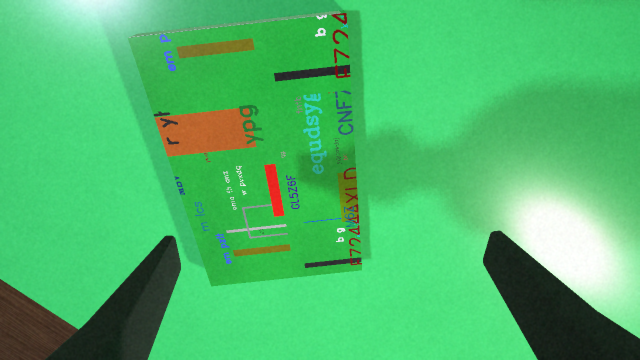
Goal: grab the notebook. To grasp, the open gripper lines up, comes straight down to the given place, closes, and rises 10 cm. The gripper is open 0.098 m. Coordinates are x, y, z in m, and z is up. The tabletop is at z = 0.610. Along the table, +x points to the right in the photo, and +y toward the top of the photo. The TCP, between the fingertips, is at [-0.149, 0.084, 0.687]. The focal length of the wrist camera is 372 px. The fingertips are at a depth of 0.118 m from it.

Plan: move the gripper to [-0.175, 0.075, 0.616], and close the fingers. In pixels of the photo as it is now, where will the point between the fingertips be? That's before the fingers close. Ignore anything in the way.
[270, 170]

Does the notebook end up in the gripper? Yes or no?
Yes

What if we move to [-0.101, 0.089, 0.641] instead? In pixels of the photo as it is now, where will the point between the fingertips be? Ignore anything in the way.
[439, 165]

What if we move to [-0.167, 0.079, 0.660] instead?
[282, 216]

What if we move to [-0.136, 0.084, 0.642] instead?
[357, 178]

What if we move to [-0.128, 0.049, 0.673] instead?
[383, 293]
